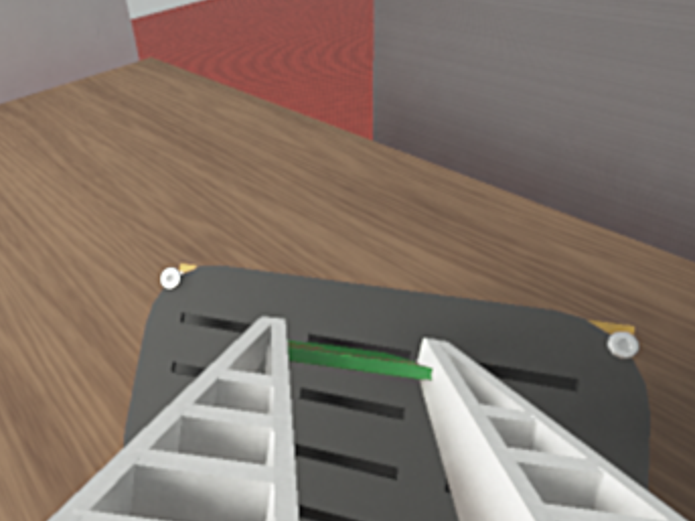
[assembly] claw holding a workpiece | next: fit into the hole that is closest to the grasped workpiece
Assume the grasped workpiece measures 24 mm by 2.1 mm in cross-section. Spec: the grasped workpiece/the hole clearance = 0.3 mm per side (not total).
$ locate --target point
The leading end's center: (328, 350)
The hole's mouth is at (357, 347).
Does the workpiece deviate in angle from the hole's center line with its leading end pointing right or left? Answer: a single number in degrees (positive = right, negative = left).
-19

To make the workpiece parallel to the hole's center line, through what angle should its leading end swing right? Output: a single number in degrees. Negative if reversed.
+19

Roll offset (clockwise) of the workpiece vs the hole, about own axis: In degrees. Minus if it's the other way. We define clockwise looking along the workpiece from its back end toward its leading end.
-2

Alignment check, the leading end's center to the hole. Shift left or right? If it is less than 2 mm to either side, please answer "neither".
Right

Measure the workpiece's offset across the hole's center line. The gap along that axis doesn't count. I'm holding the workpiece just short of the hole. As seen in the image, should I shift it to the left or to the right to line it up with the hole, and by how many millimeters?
To the right, 3.7 mm

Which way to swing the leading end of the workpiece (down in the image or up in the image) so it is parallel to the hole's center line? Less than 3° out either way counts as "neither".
Down

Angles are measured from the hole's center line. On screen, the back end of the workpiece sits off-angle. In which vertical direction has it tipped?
Down
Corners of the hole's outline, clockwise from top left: (308, 333), (411, 350), (409, 362), (306, 344)
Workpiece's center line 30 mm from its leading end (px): (356, 363)
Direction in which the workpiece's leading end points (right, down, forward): [-0.02, 0.17, 0.99]
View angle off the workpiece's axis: 9°

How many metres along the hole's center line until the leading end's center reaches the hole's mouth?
Can't tell exactly when looking along the axis: probably 0.0070 to 0.0230 m. A look from the side would settle it.
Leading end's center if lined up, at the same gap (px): (345, 345)
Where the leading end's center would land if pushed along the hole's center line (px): (342, 352)
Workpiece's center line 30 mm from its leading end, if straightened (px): (294, 346)
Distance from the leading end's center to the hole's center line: 0.0038 m
